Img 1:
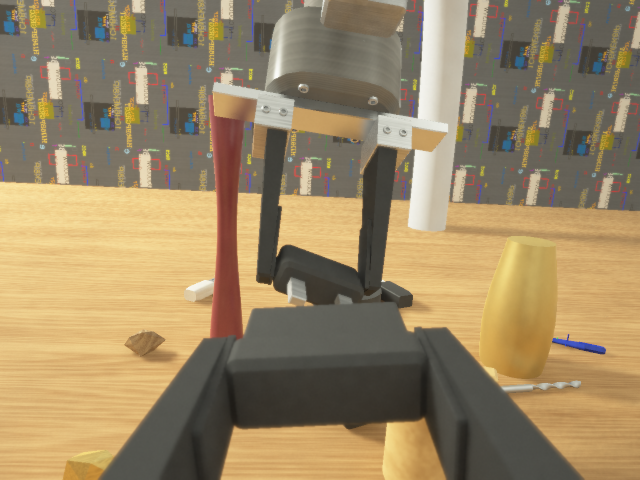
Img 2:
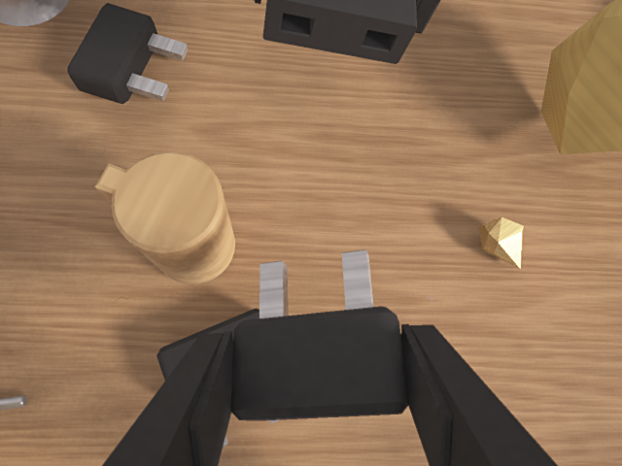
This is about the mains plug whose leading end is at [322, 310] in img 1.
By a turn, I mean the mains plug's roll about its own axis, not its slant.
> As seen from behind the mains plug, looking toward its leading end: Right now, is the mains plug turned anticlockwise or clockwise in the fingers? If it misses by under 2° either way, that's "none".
anticlockwise
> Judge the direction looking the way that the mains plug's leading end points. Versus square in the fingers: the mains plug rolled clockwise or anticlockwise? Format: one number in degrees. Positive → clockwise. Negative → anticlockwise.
-13.7
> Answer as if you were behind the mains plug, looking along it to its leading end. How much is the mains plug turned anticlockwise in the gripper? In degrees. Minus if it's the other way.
13.7
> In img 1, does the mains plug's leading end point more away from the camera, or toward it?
toward
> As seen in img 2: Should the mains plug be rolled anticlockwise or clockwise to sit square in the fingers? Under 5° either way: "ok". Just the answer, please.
clockwise
